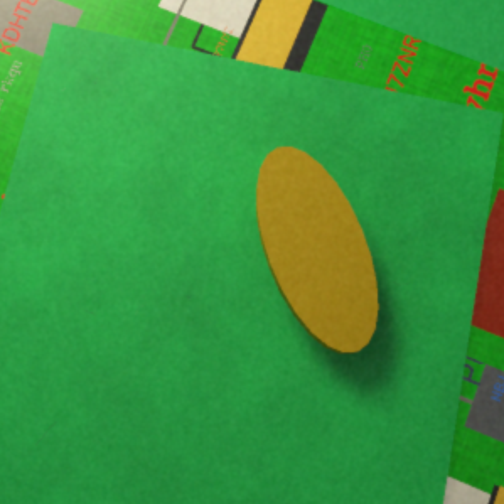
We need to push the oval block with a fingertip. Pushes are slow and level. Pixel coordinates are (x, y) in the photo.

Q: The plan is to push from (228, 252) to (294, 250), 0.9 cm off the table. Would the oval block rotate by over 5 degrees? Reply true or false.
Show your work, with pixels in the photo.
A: In the photo, it goes mostly right.
The center of mass is at (314, 249).
The push's line passes through the center of mass.
Pushing right, through the center of mass, slides it with almost no turn.
Answer: false
